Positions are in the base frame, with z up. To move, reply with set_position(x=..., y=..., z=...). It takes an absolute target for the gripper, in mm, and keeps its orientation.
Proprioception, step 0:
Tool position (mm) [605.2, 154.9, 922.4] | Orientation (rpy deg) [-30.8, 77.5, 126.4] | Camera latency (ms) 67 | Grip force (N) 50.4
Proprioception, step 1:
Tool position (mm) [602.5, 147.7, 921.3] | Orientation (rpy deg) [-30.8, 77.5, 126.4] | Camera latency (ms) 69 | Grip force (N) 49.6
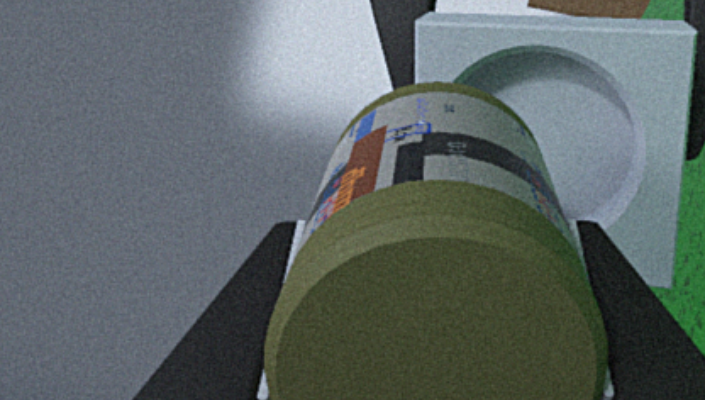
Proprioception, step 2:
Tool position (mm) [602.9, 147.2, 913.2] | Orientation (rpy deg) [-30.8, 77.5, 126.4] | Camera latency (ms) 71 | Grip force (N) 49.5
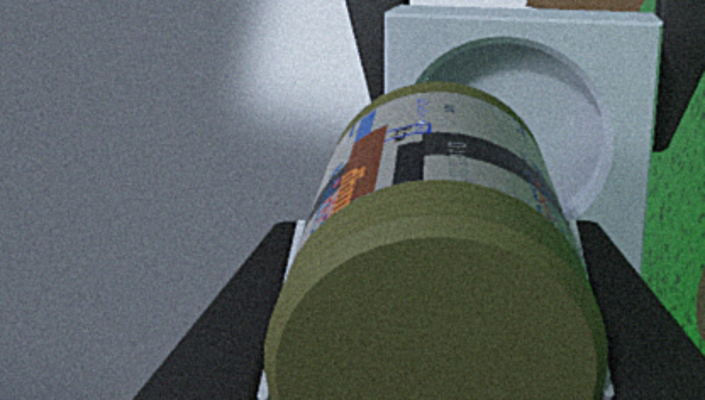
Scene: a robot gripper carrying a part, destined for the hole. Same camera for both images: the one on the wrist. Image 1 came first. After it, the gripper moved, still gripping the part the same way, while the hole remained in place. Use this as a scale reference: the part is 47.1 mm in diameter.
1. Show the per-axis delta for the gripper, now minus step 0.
[-2.3, -7.7, -9.2]
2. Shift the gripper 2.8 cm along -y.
set_position(x=602.9, y=119.2, z=913.2)
